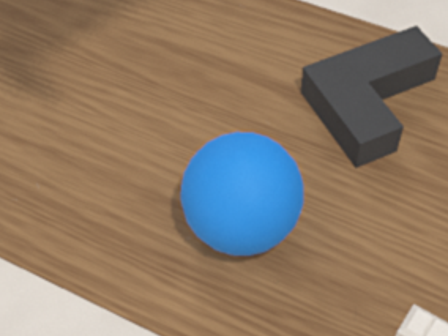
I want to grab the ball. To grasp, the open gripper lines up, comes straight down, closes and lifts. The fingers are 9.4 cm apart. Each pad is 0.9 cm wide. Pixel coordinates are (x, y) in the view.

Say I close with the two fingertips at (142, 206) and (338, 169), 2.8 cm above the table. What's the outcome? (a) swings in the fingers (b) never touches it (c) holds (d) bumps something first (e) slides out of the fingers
c
